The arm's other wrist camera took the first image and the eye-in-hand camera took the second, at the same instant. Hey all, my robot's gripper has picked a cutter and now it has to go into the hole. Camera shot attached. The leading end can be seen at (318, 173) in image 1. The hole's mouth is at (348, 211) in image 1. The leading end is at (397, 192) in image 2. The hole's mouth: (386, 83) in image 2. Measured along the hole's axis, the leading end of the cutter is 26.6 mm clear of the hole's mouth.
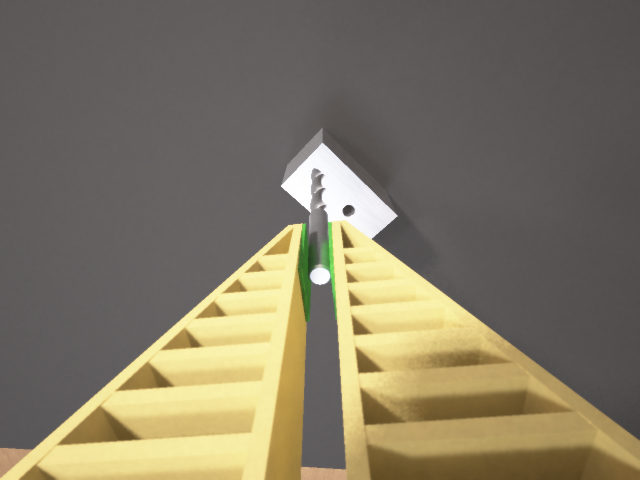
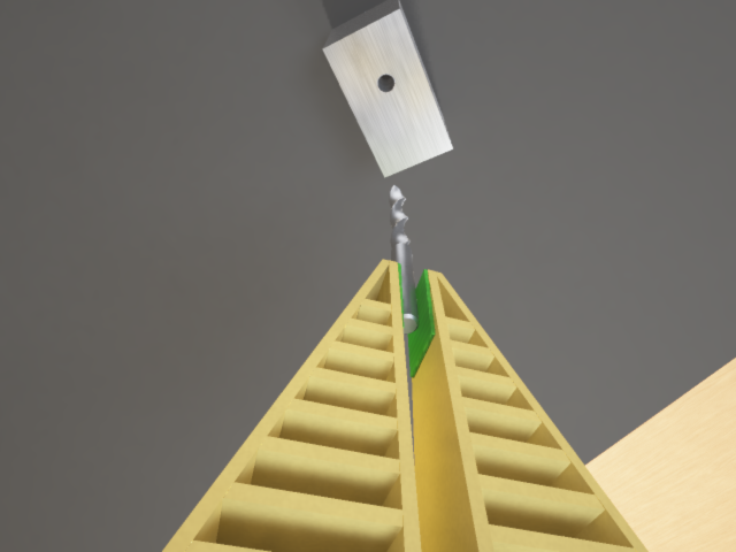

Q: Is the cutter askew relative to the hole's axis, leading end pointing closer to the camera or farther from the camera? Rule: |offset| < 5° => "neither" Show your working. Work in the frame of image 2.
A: Leading end at (397, 192)
50 mm back along its center line: (402, 263)
If it were straight, that would be at (400, 269)
The difference has a component of 6.2 px closer to the camera
At about 2.78 px/mm, that's 6.2 / 2.78 = 2.2 mm
Its rear end leans asin(2.2 / 50) = 3° that way, so its leading end points farther from the camera
So: neither
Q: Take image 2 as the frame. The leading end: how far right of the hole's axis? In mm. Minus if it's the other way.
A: 2.7
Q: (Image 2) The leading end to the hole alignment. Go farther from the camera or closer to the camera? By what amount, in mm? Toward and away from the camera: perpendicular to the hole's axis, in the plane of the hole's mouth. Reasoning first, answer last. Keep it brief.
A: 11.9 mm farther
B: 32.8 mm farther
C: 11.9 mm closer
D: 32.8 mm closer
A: Image 2: leading end at (397, 192), hole at (386, 83)
Image 1: leading end at (318, 173), hole at (348, 211)
Let g be the gap along the axis, d the offset away from image 2's camera, and s the offset to the right in image 2
s ≈ 2.7 mm
In image 2 it looks 38.4 mm out along the axis: 0.25 g + 0.97 d - 0.03 s = 38.4
In image 1 it looks -18.6 mm out along the axis: 0.39 g - 0.9 d + 0.21 s = -18.6
Solving: g = 26.6 mm, d = 32.8 mm
So: D
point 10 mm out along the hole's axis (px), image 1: (350, 218)
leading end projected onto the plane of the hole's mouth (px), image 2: (395, 164)
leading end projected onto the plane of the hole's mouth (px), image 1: (318, 157)
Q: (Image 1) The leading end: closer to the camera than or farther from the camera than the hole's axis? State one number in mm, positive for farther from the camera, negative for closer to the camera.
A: -30.4
